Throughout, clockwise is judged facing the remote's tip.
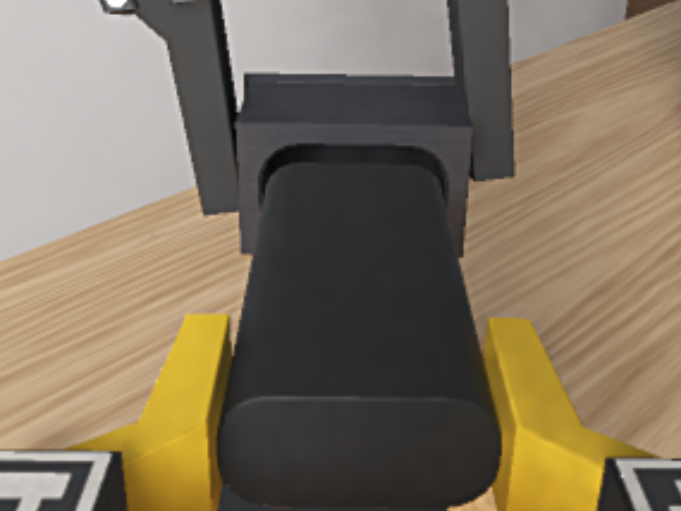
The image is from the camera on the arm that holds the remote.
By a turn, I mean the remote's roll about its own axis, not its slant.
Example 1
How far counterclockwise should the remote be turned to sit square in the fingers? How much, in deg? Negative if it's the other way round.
0

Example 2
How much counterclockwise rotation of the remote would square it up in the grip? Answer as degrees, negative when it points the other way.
0
